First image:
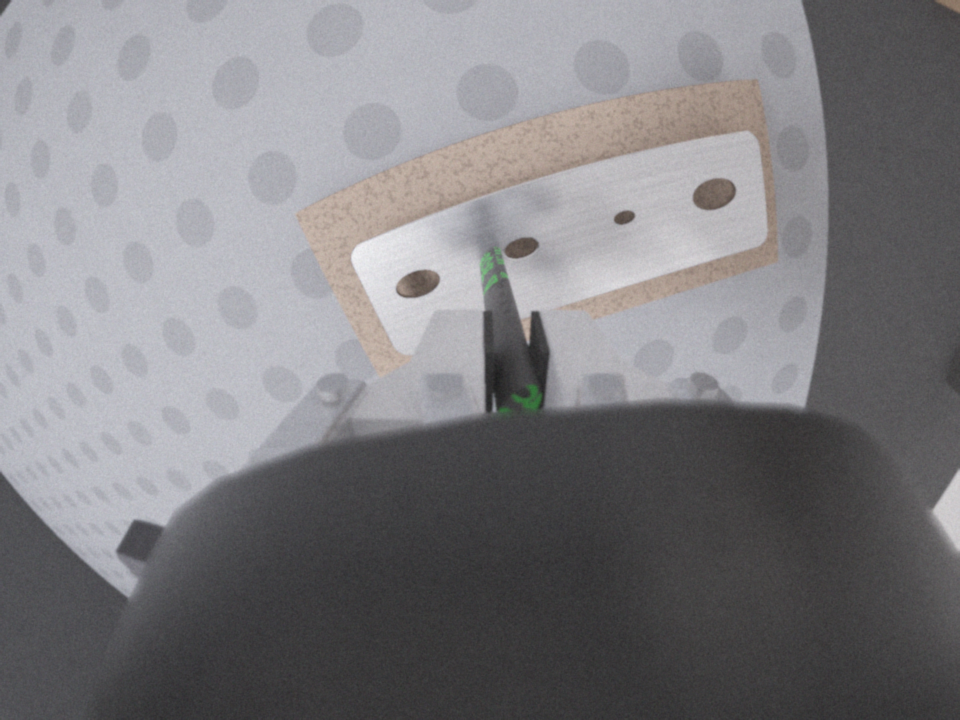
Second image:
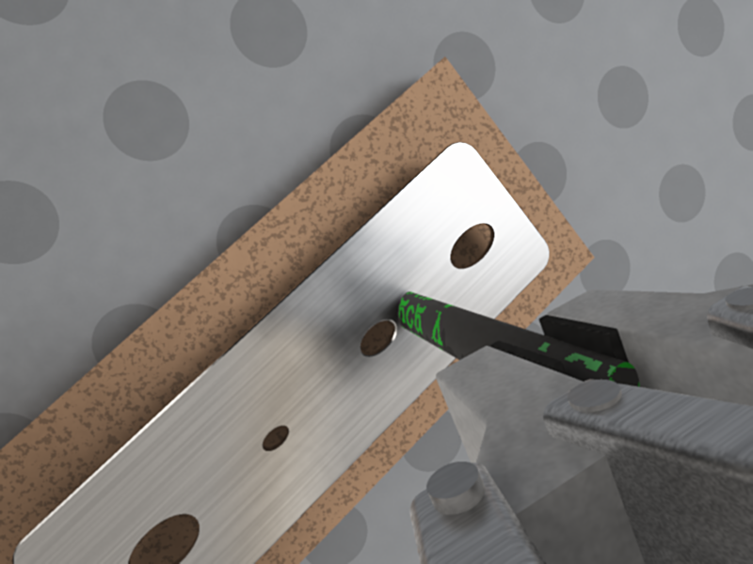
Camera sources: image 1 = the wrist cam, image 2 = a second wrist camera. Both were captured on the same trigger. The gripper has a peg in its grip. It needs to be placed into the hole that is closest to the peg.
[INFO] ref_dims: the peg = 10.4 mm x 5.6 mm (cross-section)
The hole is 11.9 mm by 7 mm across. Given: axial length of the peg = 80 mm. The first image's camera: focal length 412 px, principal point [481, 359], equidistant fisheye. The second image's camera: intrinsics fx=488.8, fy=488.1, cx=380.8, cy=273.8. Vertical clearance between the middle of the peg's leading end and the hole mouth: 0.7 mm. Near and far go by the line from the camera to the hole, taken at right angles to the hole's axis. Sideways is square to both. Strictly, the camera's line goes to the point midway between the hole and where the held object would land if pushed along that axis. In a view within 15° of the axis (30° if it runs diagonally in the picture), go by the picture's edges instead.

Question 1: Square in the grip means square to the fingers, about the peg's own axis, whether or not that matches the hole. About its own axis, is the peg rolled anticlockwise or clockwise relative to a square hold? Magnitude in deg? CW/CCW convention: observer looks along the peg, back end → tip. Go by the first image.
clockwise, 31°
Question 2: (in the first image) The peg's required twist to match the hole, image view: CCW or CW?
CW
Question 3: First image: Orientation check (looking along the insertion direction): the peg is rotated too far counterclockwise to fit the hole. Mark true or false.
True
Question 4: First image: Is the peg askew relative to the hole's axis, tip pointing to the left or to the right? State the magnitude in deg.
0°
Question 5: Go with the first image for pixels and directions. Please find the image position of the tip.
[490, 259]
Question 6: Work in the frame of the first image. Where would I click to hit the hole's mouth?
[521, 248]
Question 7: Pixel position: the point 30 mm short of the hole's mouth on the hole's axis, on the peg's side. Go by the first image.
[535, 279]
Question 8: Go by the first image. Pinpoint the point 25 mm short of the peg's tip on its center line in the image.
[495, 286]
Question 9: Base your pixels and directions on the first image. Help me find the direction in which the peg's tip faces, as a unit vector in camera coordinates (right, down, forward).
[-0.04, -0.52, 0.85]
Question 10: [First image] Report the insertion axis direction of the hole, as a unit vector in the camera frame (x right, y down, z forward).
[-0.04, -0.52, 0.85]
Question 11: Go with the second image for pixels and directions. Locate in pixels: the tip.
[407, 309]
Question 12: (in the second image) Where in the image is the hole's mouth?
[378, 338]
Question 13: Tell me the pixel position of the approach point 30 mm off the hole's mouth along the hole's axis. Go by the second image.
[414, 365]
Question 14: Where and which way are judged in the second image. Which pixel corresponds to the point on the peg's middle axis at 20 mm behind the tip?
[434, 321]
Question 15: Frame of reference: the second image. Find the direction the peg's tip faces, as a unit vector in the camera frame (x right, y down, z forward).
[-0.26, -0.07, 0.96]
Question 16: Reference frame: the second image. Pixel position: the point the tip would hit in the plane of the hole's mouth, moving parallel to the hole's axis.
[406, 309]
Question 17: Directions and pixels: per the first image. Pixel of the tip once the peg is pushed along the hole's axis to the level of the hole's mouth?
[490, 259]
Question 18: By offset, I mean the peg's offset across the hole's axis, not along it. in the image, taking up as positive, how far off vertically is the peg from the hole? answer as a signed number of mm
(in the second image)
+10.8 mm
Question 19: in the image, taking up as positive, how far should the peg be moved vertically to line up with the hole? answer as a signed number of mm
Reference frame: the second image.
-10.8 mm
